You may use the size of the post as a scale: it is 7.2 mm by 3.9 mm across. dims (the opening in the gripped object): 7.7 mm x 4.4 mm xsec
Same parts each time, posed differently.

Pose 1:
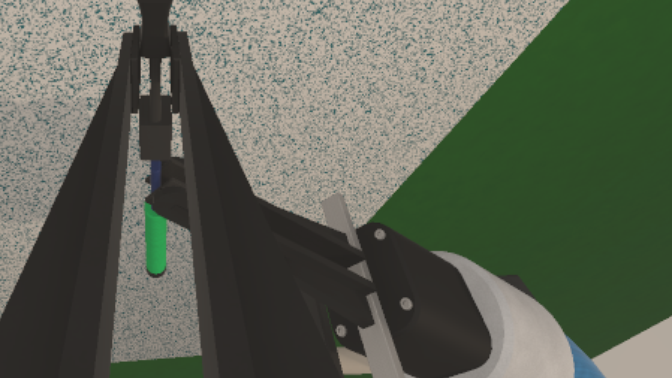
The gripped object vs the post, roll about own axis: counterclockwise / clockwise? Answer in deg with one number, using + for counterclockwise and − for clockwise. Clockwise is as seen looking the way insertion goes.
0
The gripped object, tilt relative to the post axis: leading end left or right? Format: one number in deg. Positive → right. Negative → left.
0
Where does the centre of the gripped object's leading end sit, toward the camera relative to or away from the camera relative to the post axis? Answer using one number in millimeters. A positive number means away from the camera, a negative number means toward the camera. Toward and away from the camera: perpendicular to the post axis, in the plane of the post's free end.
0.0
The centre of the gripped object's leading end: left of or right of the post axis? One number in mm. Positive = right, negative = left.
0.0
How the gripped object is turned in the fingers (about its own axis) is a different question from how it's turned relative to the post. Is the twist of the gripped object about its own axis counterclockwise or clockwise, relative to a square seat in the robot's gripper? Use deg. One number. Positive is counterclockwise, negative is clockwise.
0
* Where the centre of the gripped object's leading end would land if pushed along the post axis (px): [155, 164]

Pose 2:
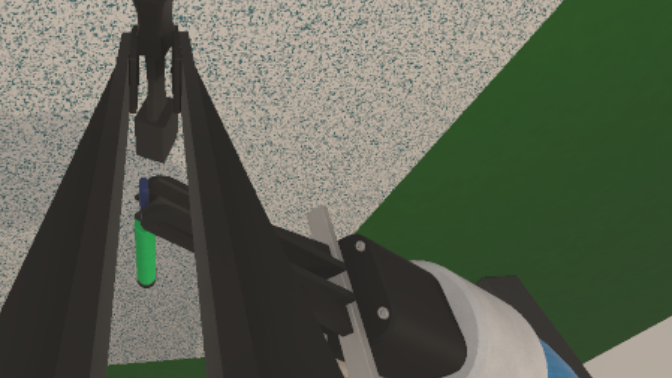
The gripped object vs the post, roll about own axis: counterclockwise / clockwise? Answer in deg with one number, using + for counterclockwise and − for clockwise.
-22
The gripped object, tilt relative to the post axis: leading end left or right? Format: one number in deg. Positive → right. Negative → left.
0
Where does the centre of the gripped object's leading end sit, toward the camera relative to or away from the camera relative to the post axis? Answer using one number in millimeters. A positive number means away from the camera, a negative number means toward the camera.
-3.2
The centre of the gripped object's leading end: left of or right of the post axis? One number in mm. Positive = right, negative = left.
5.5
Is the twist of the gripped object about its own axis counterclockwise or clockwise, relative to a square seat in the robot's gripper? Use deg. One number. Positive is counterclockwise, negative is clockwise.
-22
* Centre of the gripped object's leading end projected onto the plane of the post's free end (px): [157, 190]

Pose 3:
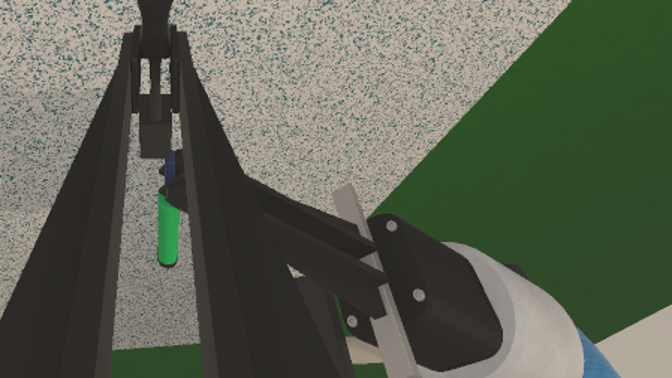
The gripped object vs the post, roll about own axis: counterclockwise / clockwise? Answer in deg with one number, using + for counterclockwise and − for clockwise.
0
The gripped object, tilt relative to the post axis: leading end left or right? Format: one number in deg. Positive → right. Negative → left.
0
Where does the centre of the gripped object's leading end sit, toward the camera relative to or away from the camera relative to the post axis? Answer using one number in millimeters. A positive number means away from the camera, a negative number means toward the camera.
-0.4
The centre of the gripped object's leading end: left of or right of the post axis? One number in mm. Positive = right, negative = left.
-5.5
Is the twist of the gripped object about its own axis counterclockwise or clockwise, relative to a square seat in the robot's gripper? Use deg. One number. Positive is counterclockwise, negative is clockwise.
0
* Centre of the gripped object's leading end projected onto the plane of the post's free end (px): [155, 156]
